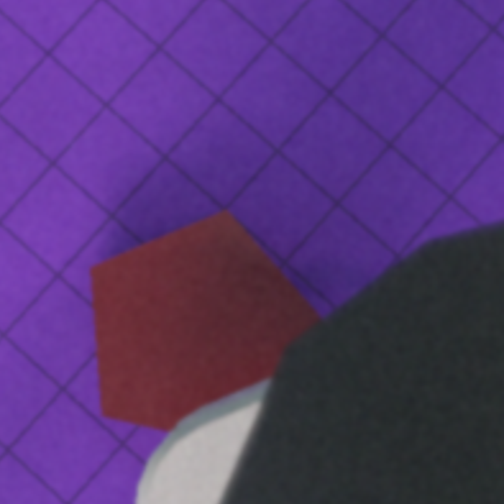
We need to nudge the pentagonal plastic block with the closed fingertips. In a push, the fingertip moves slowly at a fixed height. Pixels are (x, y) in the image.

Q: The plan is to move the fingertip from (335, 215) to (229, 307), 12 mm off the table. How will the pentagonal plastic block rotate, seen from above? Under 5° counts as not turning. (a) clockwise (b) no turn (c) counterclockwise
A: b
